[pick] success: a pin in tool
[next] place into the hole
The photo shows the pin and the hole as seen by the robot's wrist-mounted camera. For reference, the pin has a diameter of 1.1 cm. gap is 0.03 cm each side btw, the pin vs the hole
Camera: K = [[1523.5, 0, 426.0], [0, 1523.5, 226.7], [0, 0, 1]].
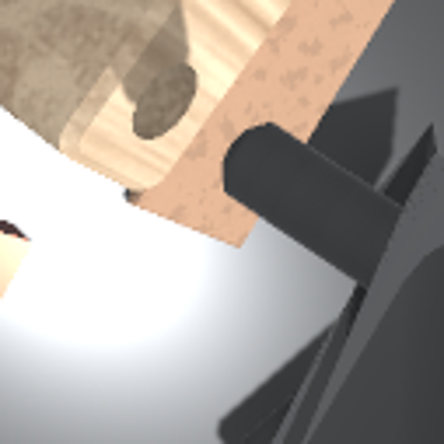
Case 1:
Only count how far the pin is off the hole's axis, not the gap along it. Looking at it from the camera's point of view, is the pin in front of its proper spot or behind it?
behind
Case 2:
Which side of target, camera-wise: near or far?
Far.
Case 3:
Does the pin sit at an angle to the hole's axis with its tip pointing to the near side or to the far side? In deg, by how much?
near side, 7 degrees
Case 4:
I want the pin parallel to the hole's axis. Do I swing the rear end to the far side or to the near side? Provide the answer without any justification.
near side
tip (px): [239, 151]
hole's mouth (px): [165, 102]
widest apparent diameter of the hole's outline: 89 px
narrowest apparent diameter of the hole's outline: 47 px
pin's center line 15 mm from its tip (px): [332, 213]
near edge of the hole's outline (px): [145, 87]
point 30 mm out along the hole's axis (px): [335, 228]
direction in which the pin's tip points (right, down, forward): [-0.81, -0.53, 0.25]
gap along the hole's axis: 12 mm
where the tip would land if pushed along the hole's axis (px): [172, 102]
